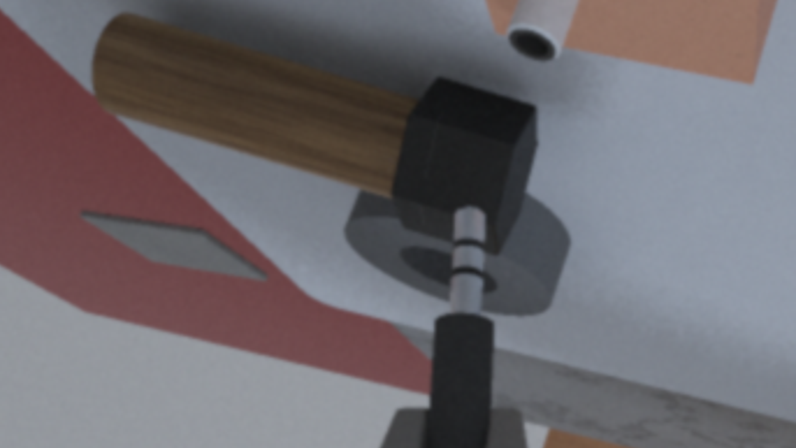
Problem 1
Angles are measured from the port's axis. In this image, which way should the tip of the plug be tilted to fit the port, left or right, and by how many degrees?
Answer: Right, 15 degrees
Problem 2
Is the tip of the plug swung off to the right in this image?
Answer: No.
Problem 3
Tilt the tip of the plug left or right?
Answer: Right
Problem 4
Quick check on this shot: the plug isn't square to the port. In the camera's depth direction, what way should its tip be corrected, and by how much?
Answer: Toward the camera, 7°
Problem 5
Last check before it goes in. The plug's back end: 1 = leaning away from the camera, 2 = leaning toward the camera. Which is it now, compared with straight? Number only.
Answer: 2
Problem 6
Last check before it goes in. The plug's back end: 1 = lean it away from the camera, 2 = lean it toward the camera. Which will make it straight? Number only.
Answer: 1
